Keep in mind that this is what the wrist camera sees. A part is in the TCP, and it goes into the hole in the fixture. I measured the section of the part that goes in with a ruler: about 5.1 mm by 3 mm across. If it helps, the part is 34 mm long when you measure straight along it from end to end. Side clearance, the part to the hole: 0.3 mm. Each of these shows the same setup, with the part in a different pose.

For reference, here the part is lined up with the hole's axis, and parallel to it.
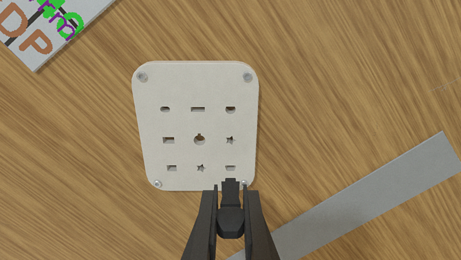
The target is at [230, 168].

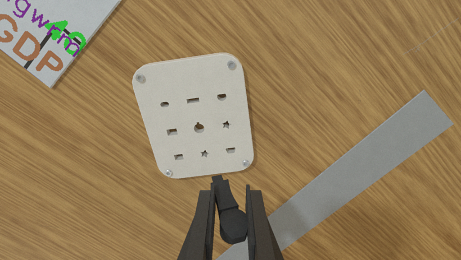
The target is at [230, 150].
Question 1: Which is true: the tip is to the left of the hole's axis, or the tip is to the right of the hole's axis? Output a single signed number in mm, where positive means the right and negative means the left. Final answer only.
-7.0
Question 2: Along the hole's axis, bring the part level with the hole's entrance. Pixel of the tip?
[218, 148]
